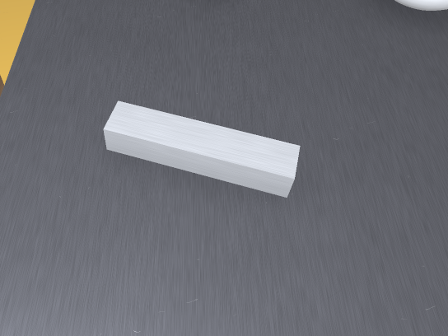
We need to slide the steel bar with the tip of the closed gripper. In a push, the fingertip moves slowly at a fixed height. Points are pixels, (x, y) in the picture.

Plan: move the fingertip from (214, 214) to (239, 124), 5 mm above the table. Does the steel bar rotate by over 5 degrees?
Yes.

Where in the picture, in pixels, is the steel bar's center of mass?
(199, 147)

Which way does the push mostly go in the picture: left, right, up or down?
up
